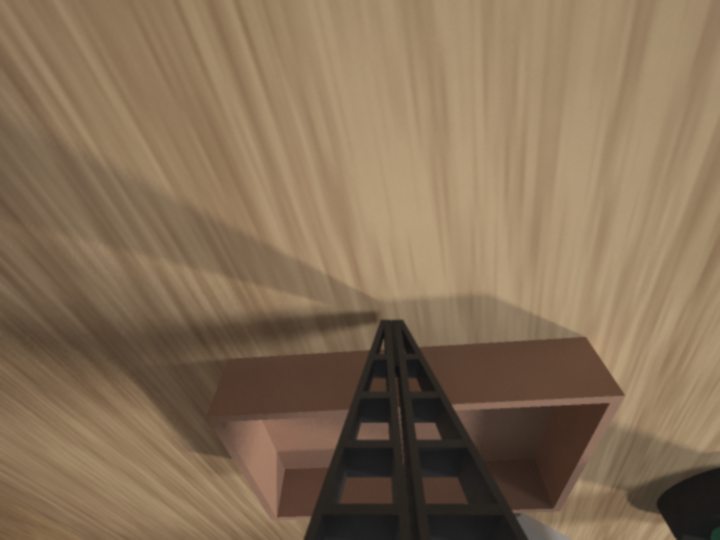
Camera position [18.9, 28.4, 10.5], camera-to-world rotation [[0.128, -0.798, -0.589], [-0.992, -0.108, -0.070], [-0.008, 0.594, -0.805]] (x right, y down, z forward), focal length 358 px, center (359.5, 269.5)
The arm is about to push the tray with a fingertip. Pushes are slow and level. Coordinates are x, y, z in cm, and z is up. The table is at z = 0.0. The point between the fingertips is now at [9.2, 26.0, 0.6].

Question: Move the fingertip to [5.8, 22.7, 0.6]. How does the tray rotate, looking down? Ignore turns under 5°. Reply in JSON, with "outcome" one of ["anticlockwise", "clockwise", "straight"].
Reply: {"outcome": "clockwise"}

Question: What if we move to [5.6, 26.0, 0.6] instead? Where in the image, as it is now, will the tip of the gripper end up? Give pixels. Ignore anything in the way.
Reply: [377, 381]

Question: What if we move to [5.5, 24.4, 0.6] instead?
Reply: [412, 385]
